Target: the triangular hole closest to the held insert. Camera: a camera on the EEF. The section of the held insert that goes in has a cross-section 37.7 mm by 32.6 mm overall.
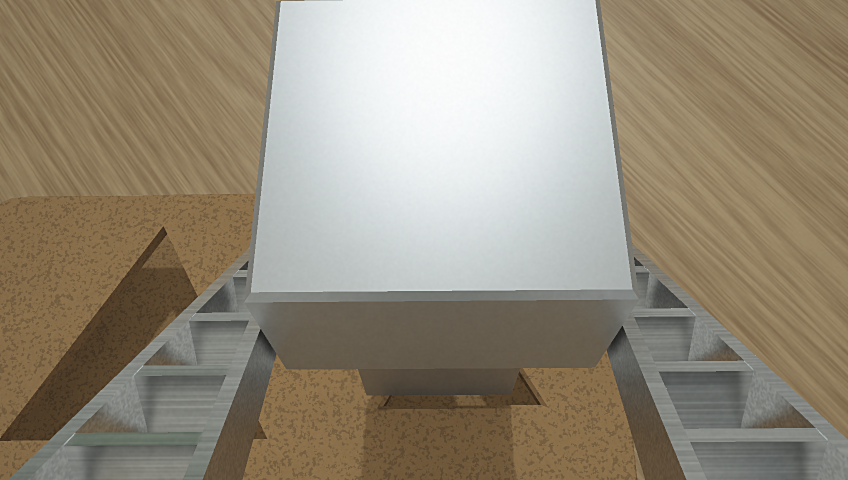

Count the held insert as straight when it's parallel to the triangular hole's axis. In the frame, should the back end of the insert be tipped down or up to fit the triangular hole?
down
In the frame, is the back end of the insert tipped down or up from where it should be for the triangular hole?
up
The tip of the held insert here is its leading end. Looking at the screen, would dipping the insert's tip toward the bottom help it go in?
No
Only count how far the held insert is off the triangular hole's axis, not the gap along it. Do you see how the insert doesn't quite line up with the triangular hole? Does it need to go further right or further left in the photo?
It needs to go further right.
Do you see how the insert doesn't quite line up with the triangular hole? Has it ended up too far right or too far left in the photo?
It's ended up too far left.
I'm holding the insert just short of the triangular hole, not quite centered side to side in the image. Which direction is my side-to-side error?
Leftward.
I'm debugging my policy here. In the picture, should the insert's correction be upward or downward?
Downward
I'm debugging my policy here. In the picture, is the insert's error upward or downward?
Upward
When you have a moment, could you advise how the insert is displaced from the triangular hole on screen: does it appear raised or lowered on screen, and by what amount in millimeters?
Raised, 1.0 mm
